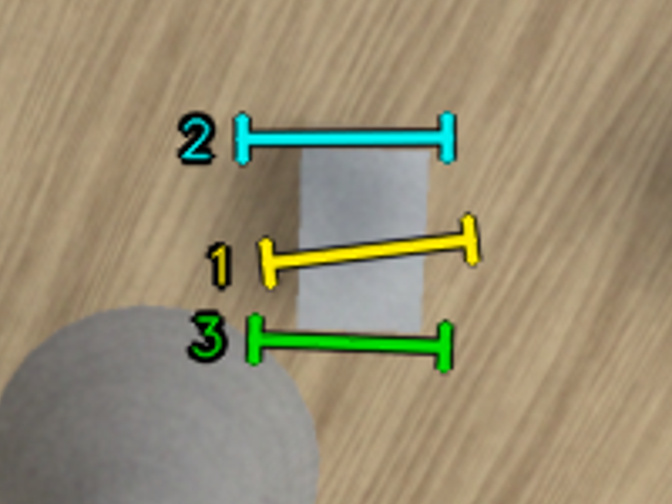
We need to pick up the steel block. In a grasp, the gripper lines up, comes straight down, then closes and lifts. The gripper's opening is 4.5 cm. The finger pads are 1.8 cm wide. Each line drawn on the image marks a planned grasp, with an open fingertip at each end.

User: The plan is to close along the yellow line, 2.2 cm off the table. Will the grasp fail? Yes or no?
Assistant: No
